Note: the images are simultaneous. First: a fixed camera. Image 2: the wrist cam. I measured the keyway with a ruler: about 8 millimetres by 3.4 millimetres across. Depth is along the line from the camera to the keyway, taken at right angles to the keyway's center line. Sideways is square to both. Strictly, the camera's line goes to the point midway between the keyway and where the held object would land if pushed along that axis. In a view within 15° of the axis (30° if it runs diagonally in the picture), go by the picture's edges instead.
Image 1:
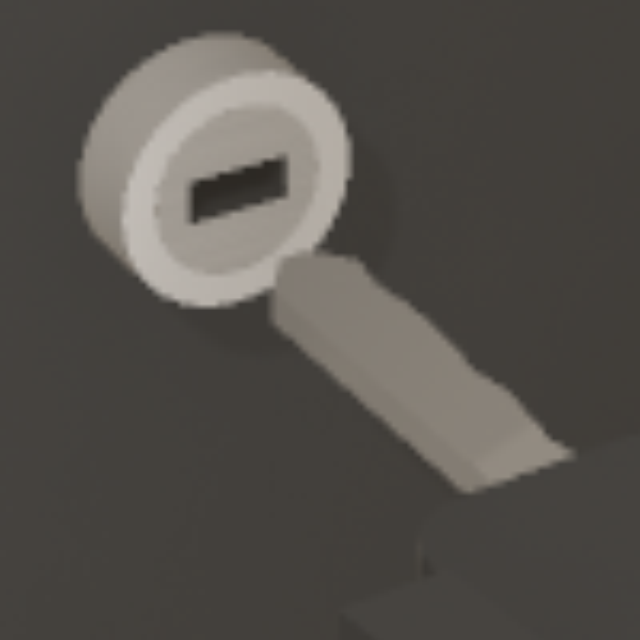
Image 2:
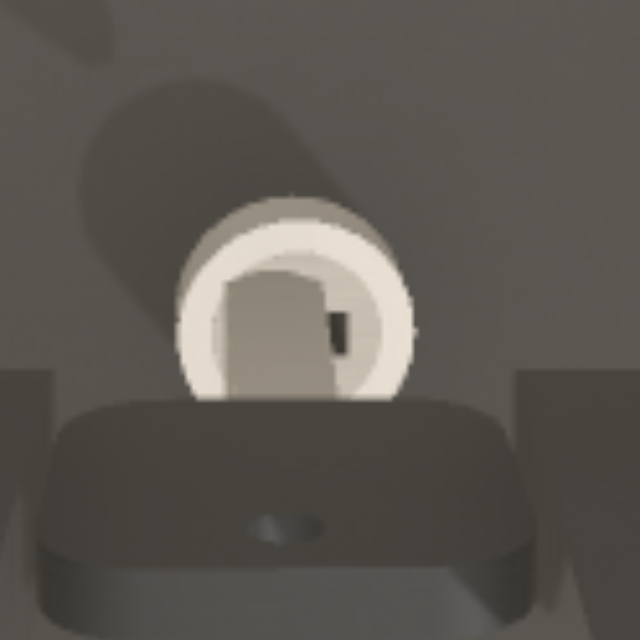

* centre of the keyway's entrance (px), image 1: (237, 189)
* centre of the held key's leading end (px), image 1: (292, 270)
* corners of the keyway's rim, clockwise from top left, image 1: (187, 182), (286, 154), (286, 196), (188, 225)
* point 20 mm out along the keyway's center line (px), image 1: (379, 313)
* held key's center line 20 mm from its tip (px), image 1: (449, 407)
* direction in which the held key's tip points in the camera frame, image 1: [-0.58, -0.45, 0.68]
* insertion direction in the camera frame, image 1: [-0.54, -0.41, 0.73]
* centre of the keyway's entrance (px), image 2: (296, 335)
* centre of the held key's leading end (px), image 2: (272, 288)
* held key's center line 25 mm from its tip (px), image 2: (278, 395)
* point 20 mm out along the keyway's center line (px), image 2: (319, 437)
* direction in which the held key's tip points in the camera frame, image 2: [-0.02, -0.14, 0.99]
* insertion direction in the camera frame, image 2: [-0.07, -0.20, 0.98]
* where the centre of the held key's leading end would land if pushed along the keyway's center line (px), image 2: (269, 271)
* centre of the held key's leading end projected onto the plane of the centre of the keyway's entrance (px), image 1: (264, 245)

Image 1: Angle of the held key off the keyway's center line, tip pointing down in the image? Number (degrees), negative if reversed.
0

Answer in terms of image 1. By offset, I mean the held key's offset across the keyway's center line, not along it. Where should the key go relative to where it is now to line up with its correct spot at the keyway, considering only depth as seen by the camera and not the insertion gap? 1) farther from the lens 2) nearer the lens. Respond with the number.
2

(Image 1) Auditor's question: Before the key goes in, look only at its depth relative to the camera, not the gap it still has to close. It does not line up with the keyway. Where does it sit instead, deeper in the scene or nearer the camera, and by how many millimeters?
Deeper in the scene, 5 mm

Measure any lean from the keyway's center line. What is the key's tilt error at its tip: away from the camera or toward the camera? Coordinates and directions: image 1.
The tip is off by 5° toward the camera.

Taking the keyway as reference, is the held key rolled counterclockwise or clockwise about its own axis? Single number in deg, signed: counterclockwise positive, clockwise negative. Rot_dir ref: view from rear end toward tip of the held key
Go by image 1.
0
